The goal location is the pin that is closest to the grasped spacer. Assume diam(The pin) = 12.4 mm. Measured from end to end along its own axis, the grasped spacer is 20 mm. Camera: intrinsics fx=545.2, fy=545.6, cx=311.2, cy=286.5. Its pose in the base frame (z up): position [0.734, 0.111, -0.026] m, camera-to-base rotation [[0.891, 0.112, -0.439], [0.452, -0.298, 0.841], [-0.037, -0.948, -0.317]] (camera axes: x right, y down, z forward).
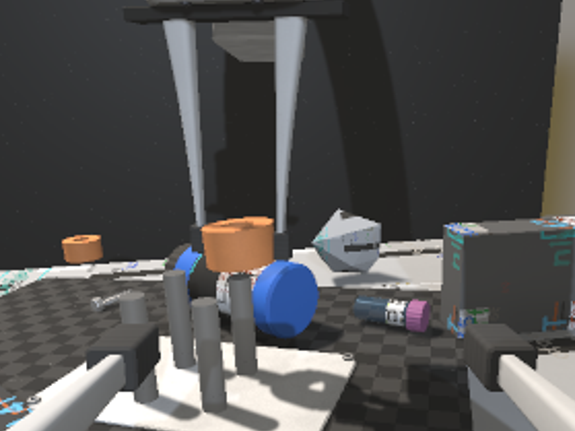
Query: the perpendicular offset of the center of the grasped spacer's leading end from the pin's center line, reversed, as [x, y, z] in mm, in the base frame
[-2.6, -0.5, 0.0]
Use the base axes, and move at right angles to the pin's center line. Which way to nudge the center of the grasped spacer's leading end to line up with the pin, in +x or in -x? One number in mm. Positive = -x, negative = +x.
2.6
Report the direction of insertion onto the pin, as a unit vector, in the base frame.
[0.00, 0.00, -1.00]
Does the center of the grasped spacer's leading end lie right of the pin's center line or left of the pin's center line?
right
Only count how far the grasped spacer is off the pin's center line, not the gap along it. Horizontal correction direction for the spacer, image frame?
left
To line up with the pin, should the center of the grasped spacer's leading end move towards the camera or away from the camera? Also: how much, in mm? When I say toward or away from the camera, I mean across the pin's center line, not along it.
Unclear from this view: somewhere between 9.0 mm towards and 7.0 mm away. I'd look again from closer, or from another side.
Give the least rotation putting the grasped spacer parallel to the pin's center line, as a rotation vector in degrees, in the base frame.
[0, 3, 0]
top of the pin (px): [239, 276]
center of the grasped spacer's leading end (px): [242, 262]
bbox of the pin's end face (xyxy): [227, 273, 250, 280]
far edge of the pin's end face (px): [238, 273]
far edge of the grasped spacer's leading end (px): [241, 254]
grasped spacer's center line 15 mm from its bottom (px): [238, 234]
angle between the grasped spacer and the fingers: 6°
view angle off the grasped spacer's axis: 76°
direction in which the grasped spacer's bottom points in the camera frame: [0.09, 0.95, 0.30]
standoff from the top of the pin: 7.9 mm
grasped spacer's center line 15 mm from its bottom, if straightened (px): [240, 234]
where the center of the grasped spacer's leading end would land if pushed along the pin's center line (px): [243, 277]
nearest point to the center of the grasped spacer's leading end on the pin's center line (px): [238, 262]
